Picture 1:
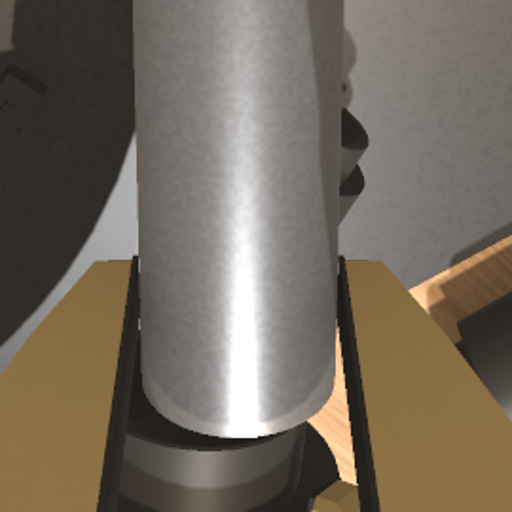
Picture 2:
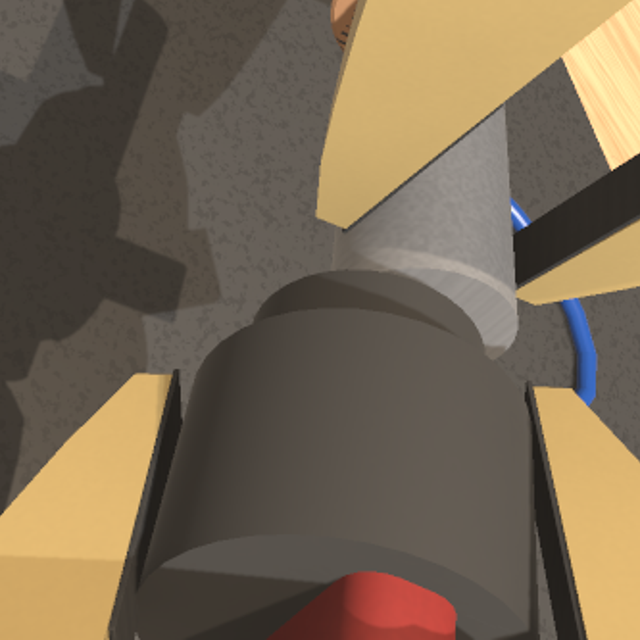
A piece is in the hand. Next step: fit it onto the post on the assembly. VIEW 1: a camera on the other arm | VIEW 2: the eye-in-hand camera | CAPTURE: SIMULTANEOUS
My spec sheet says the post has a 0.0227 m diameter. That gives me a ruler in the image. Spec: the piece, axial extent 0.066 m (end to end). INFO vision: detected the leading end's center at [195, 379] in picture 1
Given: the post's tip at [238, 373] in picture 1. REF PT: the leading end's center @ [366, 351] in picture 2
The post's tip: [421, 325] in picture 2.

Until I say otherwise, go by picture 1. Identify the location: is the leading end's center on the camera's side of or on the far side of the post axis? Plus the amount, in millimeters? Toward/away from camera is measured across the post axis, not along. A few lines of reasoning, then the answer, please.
Picture 1: leading end at [195, 379], post at [238, 373]
Picture 2: leading end at [366, 351], post at [421, 325]
Let g be the gap along the axis, d the offset away from picture 1's camera, and s the offset to the right in picture 1
s ≈ -5.1 mm
In picture 1 it looks 0.8 mm out along the axis: 0.82 g - 0.57 d - 0.01 s = 0.8
In picture 2 it looks 3.3 mm out along the axis: 0.83 g + 0.47 d + 0.3 s = 3.3
Solving: g = 3.6 mm, d = 3.9 mm
=> Far side, 3.9 mm
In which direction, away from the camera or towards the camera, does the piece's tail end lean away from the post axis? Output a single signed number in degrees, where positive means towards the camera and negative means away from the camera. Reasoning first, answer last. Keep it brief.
Leading end at [195, 379]
10 mm back along its center line: [187, 455]
If it were straight, that would be at [196, 450]
The difference has a component of 5.1 px towards the camera
At about 5.53 px/mm, that's 5.1 / 5.53 = 0.9 mm
Its tail end leans asin(0.9 / 10) = 5° that way, so its leading end points away from the camera
=> 5
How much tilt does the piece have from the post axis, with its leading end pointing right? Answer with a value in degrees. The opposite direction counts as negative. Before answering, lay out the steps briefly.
Leading end at [195, 379]
10 mm back along its center line: [187, 455]
If it were straight, that would be at [196, 450]
The difference has a component of 8.4 px left
At about 8.09 px/mm, that's 8.4 / 8.09 = 1.0 mm
Its tail end leans asin(1.0 / 10) = 6° that way, so its leading end points right
=> 6
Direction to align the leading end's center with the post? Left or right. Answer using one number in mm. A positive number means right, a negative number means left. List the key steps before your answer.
Leading end at [195, 379], post at [238, 373]
Gap along the axis ≈ 3.6 mm
Pushed straight on, it lands at [195, 354]
Its miss has a component of 43.1 px left
Scale that way ≈ 8.38 px/mm
Offset = 43.1 / 8.38 = 5.1 mm
=> 5.1
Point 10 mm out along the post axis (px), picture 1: [238, 446]
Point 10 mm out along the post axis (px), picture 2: [420, 400]
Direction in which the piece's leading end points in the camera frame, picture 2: [0.13, -0.59, 0.80]
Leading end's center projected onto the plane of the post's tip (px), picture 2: [367, 325]
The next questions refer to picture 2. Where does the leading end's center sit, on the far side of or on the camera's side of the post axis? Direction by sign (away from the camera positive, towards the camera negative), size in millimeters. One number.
0.7
